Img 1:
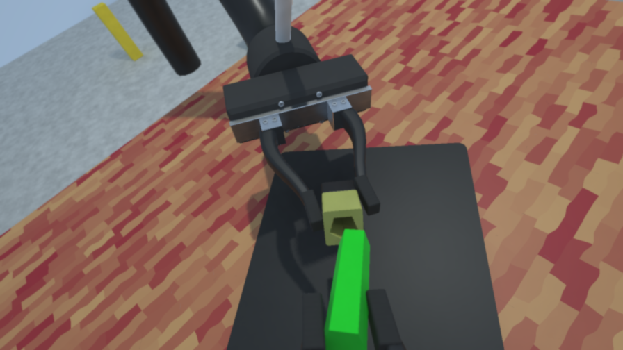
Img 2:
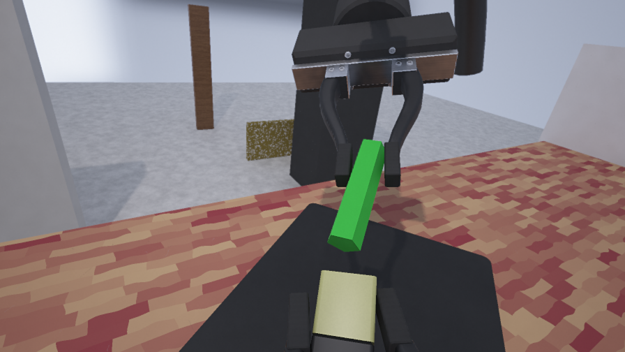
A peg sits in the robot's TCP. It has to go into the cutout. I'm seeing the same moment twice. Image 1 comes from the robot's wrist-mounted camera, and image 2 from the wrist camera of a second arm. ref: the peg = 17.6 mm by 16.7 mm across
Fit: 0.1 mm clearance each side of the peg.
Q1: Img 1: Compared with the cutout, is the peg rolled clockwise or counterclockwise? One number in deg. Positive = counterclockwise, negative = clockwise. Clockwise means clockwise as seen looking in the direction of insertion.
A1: -3

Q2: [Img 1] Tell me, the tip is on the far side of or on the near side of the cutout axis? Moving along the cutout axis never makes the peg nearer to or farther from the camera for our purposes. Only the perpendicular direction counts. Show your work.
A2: Img 1: tip at (354, 240), cutout at (343, 227)
Img 2: tip at (342, 244), cutout at (349, 282)
Let g be the gap along the axis, d the offset away from img 1's camera, and s the offset to the right in img 1
s ≈ 5.0 mm
In img 1 it looks 8.0 mm out along the axis: 0.56 g + 0.83 d - 0.02 s = 8.0
In img 2 it looks 17.9 mm out along the axis: 0.95 g - 0.31 d + 0.01 s = 17.9
Solving: g = 18.0 mm, d = -2.4 mm
=> Near side

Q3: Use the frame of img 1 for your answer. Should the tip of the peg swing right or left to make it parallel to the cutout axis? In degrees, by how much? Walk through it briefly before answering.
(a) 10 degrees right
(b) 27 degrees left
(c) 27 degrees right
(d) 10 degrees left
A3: Tip at (354, 240)
50 mm back along its center line: (347, 310)
If it were straight, that would be at (368, 311)
The difference has a component of 21.0 px left
At about 2.35 px/mm, that's 21.0 / 2.35 = 8.9 mm
Its back end leans asin(8.9 / 50) = 10° that way, so its tip points right
=> d
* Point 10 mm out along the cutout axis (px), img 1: (345, 236)
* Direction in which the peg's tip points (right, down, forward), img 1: [0.19, -0.42, 0.88]
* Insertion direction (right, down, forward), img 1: [0.02, -0.41, 0.91]
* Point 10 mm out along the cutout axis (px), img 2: (351, 262)
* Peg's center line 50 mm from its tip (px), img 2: (366, 168)
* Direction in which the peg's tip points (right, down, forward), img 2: [-0.34, 0.78, -0.53]
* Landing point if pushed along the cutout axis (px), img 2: (338, 279)
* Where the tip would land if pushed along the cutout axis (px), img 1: (350, 223)
